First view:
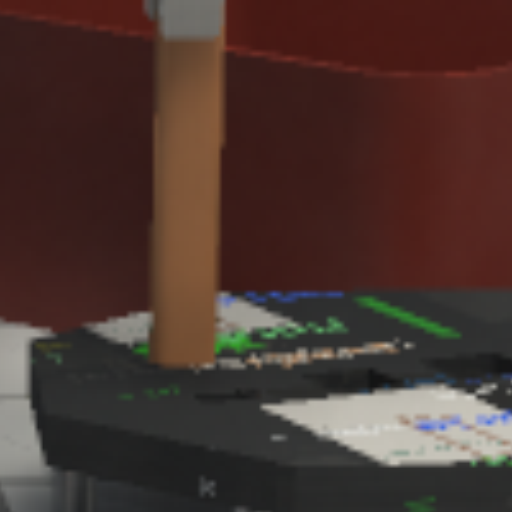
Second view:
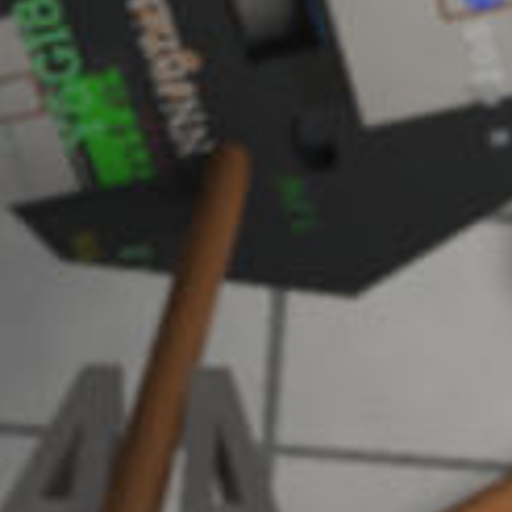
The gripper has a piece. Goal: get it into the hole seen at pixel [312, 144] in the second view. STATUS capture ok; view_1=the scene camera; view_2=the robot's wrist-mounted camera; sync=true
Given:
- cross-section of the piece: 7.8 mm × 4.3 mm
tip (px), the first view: (182,362)
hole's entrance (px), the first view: (225,394)
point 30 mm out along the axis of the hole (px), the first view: (228,133)
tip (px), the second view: (228,172)
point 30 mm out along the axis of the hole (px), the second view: (308,305)
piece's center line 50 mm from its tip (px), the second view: (142,474)
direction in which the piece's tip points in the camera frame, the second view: [0.13, -0.35, 0.93]
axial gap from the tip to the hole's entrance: 2 mm
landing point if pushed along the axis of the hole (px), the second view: (229,164)
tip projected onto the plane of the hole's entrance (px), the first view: (182,376)
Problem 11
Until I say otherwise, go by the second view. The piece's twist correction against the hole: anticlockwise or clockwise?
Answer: The twist correction is anticlockwise.
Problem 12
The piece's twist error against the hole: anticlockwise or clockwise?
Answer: The twist error is clockwise.
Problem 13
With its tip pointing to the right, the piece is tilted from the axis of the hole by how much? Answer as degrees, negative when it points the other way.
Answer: 4.5
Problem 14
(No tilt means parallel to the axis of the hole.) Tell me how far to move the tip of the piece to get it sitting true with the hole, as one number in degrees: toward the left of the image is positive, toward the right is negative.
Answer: 4.5°
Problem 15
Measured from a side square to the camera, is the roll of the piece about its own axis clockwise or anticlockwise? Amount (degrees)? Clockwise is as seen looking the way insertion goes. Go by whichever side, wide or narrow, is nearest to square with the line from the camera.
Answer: anticlockwise, 12.8 deg
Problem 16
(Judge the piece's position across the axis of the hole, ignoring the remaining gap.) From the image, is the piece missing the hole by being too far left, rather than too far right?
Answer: Yes
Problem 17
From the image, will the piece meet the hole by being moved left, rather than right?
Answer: No
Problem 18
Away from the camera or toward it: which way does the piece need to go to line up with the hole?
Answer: toward
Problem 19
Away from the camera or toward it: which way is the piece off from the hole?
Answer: away
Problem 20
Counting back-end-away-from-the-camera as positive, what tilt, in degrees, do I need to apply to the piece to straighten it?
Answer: 1.6 degrees
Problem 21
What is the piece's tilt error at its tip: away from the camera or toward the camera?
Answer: The tip is off by 1.6° away from the camera.
